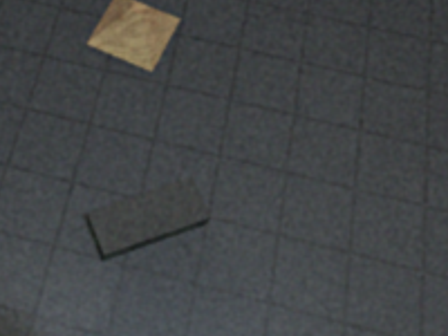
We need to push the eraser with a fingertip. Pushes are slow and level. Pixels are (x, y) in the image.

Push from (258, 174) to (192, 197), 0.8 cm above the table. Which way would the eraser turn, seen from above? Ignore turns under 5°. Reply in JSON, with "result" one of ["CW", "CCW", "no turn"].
{"result": "no turn"}
